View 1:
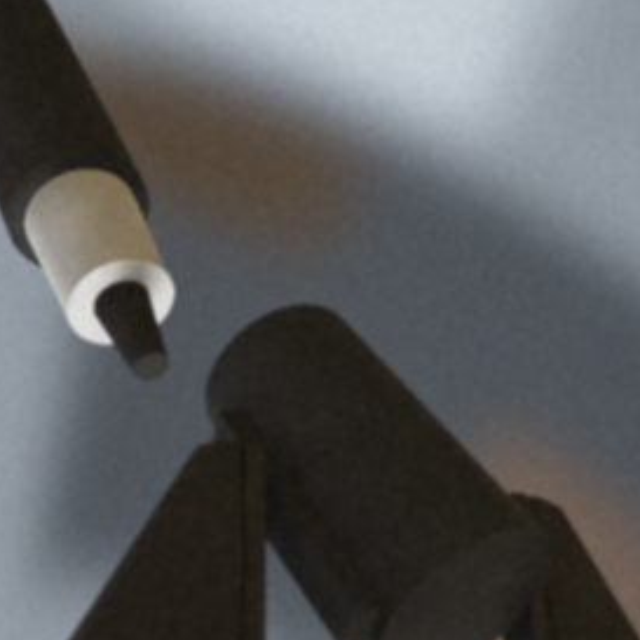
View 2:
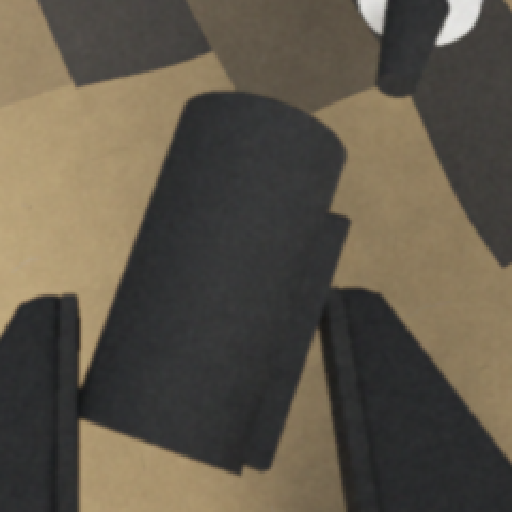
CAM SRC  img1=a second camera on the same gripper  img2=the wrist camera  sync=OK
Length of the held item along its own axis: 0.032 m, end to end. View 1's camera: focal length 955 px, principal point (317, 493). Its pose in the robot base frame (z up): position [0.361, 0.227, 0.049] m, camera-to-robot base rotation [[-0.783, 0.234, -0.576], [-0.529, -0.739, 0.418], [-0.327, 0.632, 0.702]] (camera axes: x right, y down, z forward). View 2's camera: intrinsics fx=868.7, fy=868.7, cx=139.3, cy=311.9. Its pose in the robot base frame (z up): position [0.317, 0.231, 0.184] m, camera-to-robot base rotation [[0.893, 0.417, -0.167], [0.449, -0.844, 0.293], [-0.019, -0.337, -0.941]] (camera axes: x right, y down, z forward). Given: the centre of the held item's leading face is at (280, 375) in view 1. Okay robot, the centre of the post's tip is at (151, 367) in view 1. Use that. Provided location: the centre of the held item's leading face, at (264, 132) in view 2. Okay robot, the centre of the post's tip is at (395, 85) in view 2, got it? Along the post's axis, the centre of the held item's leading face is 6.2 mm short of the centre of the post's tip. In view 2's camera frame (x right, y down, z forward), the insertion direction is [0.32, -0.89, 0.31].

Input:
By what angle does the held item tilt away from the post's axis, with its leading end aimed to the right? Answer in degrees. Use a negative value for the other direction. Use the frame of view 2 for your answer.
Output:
2
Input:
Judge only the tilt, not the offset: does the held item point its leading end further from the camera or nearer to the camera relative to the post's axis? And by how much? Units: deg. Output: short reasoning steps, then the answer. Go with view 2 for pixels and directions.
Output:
If it were straight, the held item would be seen about 58° from end-on
It's seen about 68° from end-on
Its rear end leans 68 - 58 = 10° further from the camera, so its leading end points nearer to the camera
So: 10° nearer
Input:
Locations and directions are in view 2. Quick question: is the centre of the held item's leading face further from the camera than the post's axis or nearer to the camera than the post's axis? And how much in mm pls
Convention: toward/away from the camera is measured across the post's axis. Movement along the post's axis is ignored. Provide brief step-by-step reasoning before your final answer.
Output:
View 2: leading end at (264, 132), post at (395, 85)
View 1: leading end at (280, 375), post at (151, 367)
Let g be the gap along the axis, d the offset away from view 2's camera, and s the offset to the right in view 2
s ≈ -10.7 mm
In view 2 it looks 6.8 mm out along the axis: 0.8 g + 0.59 d + 0.04 s = 6.8
In view 1 it looks 5.9 mm out along the axis: 0.76 g - 0.57 d - 0.31 s = 5.9
Solving: g = 6.2 mm, d = 3.8 mm
So: 3.8 mm further
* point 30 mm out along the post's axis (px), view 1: (267, 616)
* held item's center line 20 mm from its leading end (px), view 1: (387, 506)
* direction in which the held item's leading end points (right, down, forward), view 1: [-0.49, -0.64, 0.59]
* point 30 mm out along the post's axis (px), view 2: (314, 376)
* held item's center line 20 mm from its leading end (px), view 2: (198, 322)
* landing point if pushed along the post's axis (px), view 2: (281, 81)
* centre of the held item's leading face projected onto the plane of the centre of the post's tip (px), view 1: (256, 333)
